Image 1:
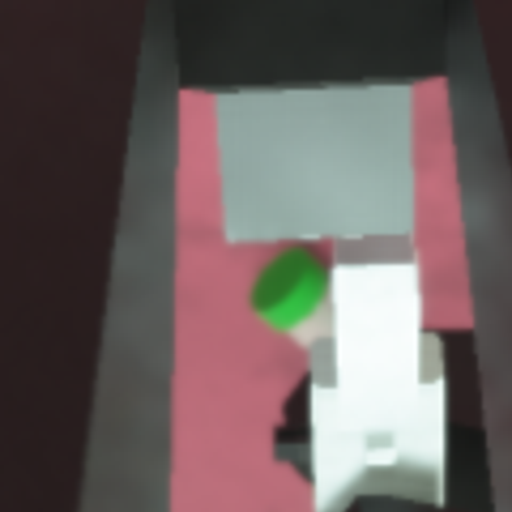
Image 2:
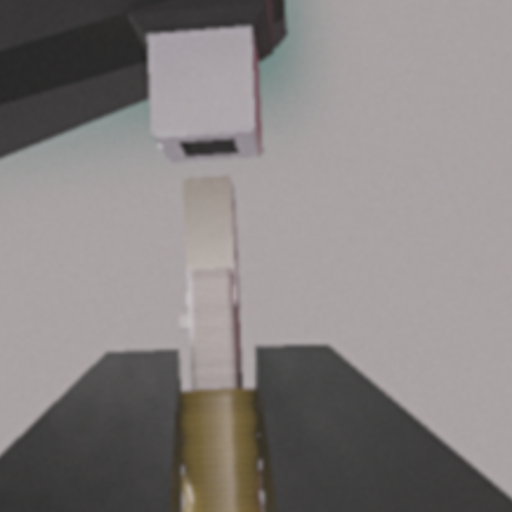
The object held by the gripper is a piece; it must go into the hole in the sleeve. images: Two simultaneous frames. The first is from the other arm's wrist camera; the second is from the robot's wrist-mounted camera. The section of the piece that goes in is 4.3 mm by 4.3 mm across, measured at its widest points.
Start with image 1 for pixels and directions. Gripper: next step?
Shift the piece 2.8 mm left. Then slide it straight in.
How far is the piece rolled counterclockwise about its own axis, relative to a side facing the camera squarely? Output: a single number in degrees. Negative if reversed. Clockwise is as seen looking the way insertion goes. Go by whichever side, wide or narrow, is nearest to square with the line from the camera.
-2
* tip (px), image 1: [373, 239]
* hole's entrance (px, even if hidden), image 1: [317, 183]
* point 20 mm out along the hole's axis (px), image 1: [330, 465]
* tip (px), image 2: [209, 182]
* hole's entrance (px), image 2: [209, 147]
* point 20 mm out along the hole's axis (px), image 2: [218, 361]
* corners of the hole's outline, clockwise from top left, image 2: [180, 142], [232, 138], [237, 153], [187, 156]
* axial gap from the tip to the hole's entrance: 4.0 mm
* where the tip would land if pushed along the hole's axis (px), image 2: [207, 139]
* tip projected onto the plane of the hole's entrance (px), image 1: [371, 178]
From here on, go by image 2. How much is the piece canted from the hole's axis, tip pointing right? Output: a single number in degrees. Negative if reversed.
0
